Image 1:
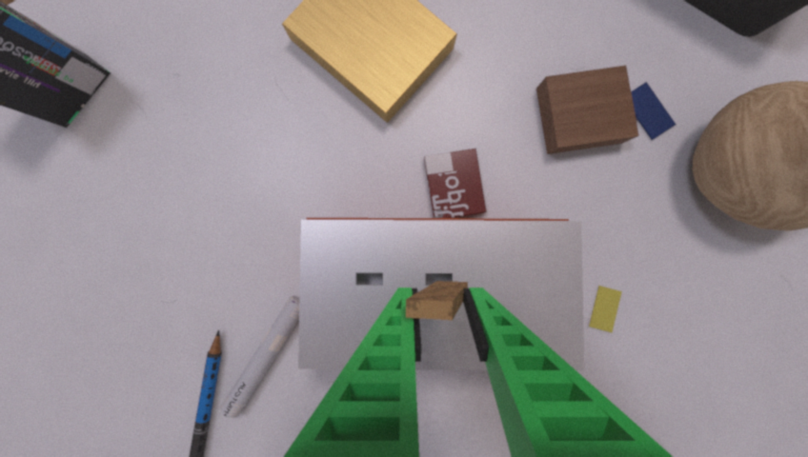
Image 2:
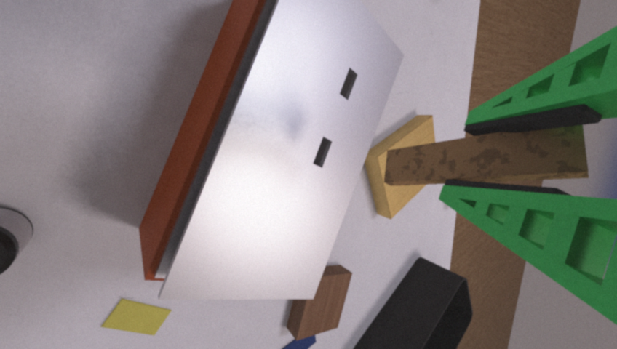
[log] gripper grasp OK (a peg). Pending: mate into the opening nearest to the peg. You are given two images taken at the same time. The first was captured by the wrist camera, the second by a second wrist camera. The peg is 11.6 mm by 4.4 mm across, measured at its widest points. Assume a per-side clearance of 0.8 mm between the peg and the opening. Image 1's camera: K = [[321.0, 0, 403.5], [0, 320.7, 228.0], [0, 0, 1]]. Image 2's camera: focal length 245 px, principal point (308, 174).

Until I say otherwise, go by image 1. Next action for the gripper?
Tilt the peg's rear end 16 degrees right, pivoting on its tip. Shift the peg 1.0 mm left and 1.0 mm down in the image. Then push it straight in.
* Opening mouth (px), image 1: (439, 279)
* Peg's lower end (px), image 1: (452, 287)
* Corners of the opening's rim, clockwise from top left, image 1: (425, 273), (452, 273), (452, 285), (425, 285)
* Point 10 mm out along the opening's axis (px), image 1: (441, 281)
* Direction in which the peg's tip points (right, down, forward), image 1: [0.27, 0.05, 0.96]
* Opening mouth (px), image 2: (322, 152)
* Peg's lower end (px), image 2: (389, 168)
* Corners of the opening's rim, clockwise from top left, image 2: (323, 136), (332, 141), (322, 167), (312, 163)
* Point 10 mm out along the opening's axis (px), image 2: (337, 155)
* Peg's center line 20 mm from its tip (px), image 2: (453, 161)
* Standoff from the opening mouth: 35.7 mm
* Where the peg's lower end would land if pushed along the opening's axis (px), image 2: (323, 155)
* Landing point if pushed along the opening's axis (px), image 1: (441, 277)
